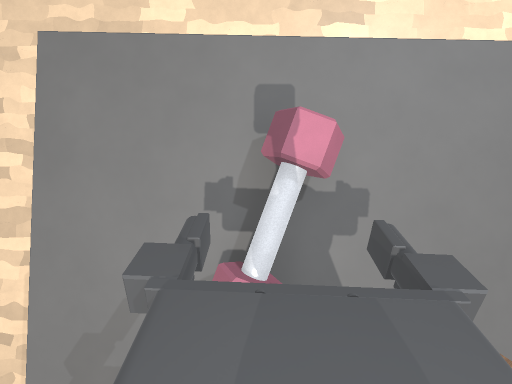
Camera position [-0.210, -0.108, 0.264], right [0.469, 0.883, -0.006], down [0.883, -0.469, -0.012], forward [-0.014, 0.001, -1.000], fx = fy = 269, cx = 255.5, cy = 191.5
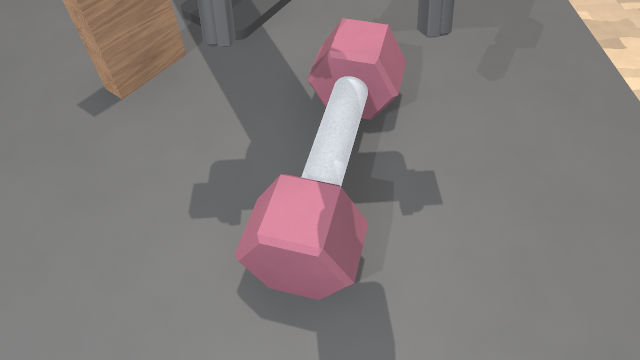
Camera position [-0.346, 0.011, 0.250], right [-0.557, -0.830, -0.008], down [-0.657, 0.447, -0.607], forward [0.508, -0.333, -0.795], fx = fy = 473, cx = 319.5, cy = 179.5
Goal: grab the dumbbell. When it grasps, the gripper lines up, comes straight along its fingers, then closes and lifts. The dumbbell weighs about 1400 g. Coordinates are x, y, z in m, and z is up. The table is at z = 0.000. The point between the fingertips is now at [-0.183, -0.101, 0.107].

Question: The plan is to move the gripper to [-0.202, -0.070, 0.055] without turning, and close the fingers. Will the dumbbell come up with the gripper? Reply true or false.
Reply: false

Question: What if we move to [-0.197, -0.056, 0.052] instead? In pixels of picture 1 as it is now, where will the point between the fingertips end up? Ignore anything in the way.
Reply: [323, 180]

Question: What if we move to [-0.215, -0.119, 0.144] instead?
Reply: [229, 197]
